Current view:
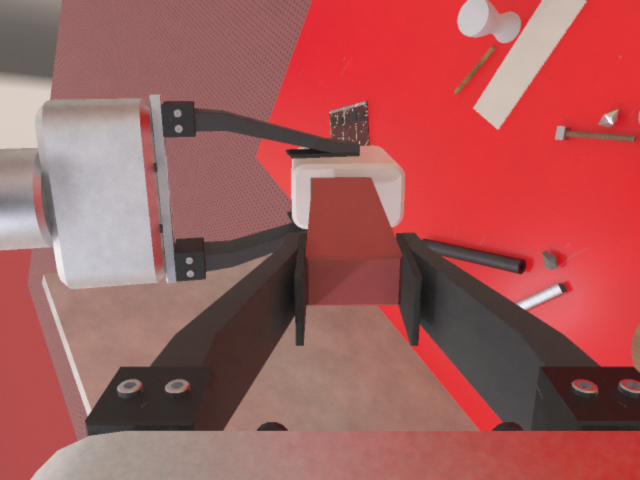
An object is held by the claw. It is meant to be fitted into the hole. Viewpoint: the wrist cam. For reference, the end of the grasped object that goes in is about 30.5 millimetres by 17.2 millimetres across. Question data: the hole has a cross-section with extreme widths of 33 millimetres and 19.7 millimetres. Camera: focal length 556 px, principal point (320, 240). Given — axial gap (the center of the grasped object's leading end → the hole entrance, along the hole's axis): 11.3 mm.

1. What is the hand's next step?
Swing the object's back end 2.7° right, pivoting on its tip. Shift the object 3.5 mm toward the bottom of the picture. Then push it straight in.
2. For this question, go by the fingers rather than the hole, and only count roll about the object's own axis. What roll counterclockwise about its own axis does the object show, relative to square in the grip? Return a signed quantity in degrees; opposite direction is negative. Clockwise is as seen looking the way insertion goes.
0.0
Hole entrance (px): (340, 195)
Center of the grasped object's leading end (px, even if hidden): (341, 193)
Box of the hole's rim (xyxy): [310, 176, 371, 212]
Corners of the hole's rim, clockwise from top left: (310, 177), (371, 176), (370, 212), (310, 212)
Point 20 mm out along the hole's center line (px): (343, 203)
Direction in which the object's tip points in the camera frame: [0.01, -0.31, 0.95]
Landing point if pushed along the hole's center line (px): (340, 188)
